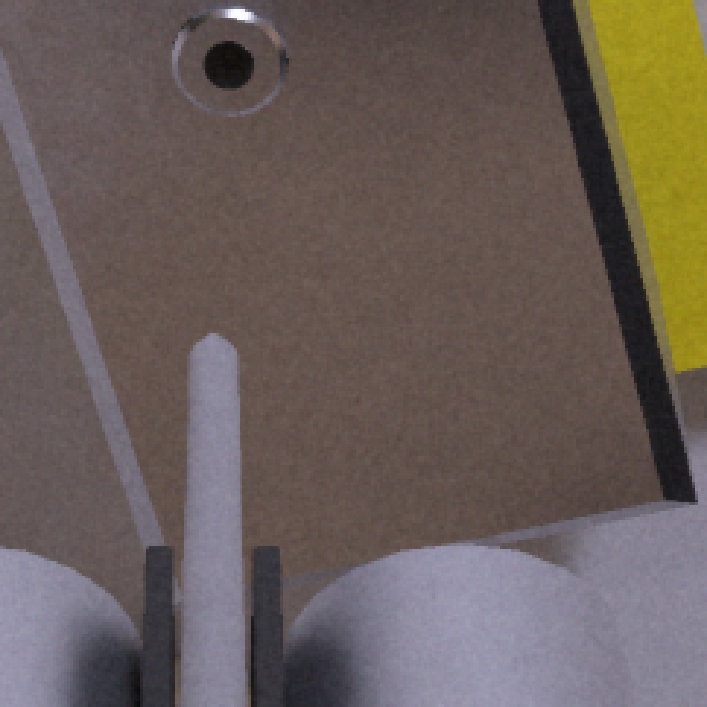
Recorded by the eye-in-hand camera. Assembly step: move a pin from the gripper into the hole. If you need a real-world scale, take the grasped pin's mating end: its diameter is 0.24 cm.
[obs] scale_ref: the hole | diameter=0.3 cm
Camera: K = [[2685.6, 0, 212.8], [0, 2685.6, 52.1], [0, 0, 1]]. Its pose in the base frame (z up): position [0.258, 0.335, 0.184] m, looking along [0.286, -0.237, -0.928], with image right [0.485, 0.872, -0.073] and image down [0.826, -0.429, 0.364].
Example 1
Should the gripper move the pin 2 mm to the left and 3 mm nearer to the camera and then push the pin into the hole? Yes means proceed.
No. Tilt the pin's tail end 3° to the left and 9° further from the camera, pivoting on its tip. Then make that move, and push it straight in.

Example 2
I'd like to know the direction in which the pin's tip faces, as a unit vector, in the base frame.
[0.09, -0.13, -0.99]

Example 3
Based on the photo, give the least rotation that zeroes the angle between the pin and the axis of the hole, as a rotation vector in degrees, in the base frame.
[8, 5, 0]

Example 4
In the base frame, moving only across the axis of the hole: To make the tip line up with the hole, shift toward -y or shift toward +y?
+y

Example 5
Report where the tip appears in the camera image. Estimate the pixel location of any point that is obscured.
(213, 336)

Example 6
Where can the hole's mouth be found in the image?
(229, 65)

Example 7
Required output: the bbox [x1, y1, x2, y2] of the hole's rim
[203, 41, 254, 89]

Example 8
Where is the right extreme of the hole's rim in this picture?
(254, 69)

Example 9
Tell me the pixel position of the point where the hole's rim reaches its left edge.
(203, 60)

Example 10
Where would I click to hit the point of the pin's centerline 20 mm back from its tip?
(213, 491)

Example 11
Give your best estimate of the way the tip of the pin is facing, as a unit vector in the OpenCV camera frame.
[0.00, -0.22, 0.97]

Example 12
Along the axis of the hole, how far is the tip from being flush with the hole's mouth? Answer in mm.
27 mm

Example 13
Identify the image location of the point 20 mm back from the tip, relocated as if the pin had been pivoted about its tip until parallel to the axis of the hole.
(178, 553)

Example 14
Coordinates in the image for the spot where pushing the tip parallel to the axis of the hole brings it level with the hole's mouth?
(247, 120)
